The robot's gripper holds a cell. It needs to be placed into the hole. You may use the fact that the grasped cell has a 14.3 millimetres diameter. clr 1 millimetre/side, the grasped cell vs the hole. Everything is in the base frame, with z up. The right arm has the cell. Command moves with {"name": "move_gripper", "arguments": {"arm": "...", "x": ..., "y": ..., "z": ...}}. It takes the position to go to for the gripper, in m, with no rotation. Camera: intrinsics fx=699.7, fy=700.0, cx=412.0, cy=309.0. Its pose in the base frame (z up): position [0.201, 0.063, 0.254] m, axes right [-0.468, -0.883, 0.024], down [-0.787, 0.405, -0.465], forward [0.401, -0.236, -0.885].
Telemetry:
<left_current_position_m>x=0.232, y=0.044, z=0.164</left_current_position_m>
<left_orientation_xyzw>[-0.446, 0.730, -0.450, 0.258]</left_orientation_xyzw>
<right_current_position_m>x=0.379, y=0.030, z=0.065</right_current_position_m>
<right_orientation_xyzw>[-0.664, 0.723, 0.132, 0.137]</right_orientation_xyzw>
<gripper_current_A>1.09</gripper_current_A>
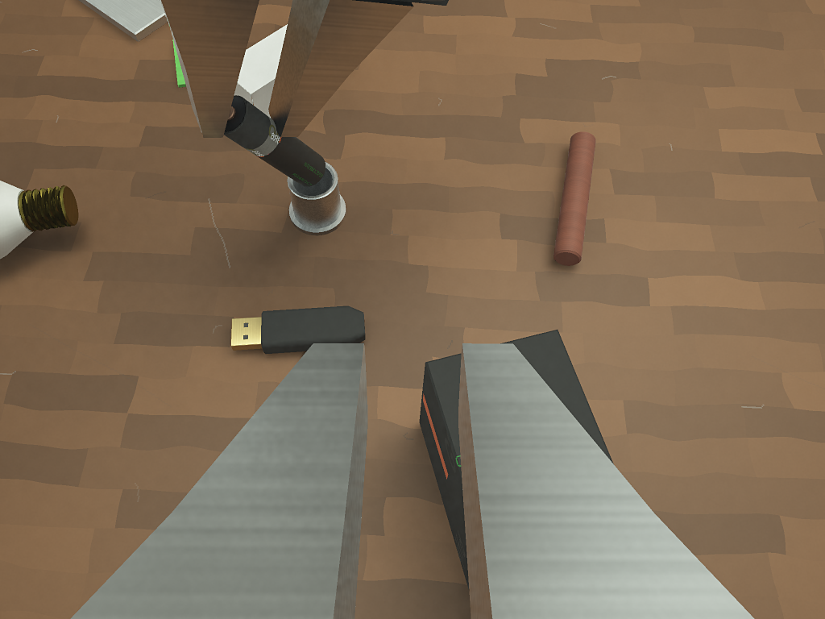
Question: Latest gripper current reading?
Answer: 1.09 A
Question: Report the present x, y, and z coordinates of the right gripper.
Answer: x=0.379, y=0.030, z=0.065
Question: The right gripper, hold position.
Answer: {"name": "move_gripper", "arguments": {"arm": "right", "x": 0.379, "y": 0.030, "z": 0.065}}
